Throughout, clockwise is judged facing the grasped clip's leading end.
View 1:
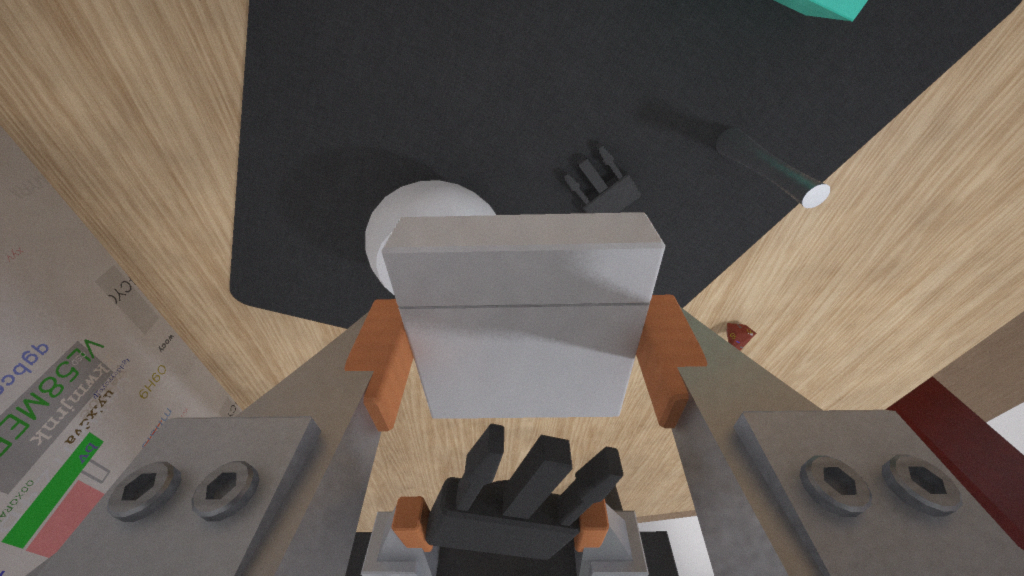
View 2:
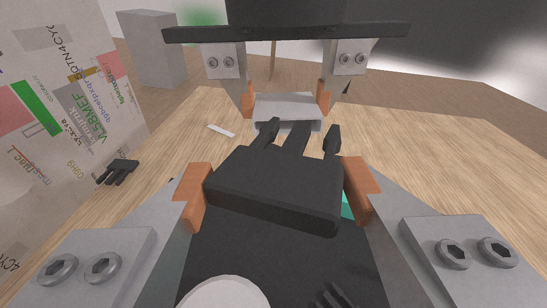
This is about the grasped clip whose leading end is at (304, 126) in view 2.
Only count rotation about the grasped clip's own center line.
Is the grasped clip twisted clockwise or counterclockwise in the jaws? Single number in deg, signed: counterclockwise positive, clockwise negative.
0
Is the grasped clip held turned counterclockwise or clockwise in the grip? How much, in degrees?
0°
